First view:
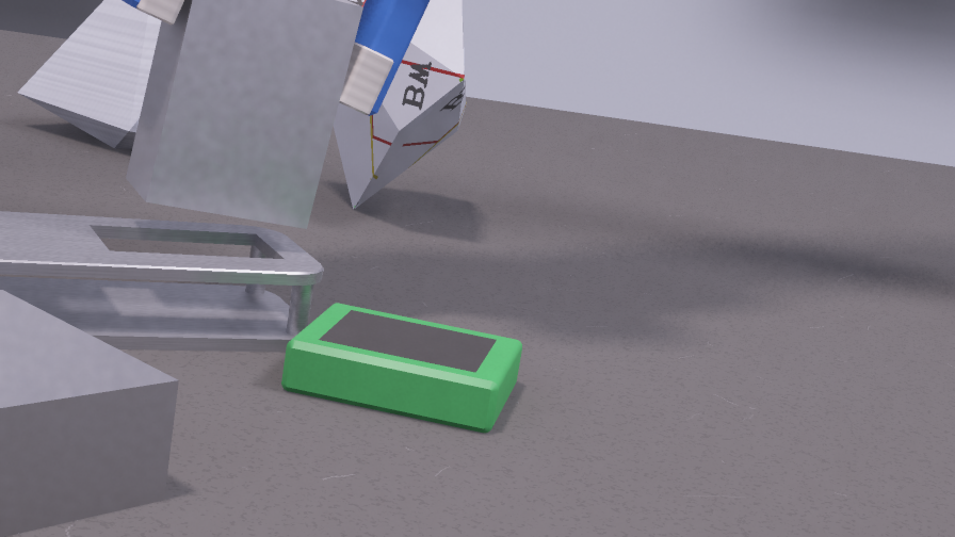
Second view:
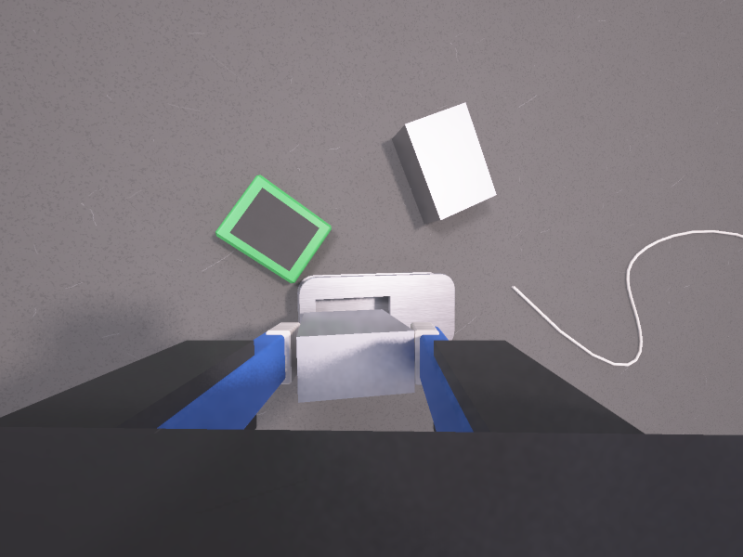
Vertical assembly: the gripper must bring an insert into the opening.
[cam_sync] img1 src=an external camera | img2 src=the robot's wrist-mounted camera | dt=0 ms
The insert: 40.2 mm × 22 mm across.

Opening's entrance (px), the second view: (354, 319)
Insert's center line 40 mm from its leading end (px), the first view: (254, 43)
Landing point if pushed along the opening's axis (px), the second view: (341, 328)
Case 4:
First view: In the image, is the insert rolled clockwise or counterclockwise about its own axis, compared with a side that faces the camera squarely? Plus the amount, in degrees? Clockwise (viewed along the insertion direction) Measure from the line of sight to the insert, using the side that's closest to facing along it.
Counterclockwise, 18.3 degrees
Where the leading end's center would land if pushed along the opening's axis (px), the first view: (211, 238)
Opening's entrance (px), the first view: (186, 242)
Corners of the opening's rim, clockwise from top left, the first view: (89, 224), (255, 234), (285, 259), (109, 250)
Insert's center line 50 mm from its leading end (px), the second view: (355, 361)
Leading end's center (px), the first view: (216, 203)
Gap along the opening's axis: 0.0089 m
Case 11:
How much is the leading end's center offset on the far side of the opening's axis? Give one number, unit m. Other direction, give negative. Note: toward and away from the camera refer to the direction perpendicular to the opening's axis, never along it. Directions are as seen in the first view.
0.0065
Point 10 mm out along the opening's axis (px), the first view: (191, 201)
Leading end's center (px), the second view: (344, 332)
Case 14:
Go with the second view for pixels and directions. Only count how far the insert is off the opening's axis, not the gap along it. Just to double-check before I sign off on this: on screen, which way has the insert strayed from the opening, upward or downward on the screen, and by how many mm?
Downward, 4.6 mm
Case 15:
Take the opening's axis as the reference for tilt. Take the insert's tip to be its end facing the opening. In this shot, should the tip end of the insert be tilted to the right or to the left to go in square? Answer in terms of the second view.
It should be tilted to the left.
